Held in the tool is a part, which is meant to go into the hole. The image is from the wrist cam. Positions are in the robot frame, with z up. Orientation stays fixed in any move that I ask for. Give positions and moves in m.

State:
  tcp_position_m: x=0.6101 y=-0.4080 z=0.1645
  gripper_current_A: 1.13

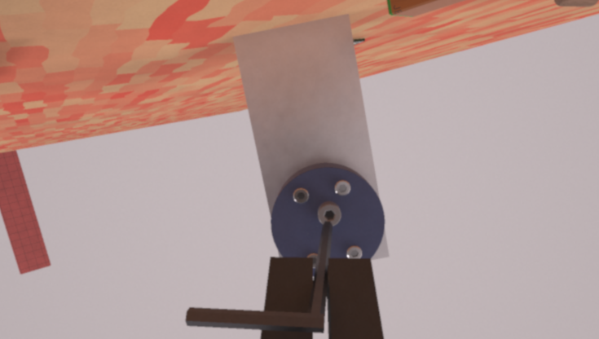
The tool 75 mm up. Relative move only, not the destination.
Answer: x=0.0000 y=0.0000 z=0.0750
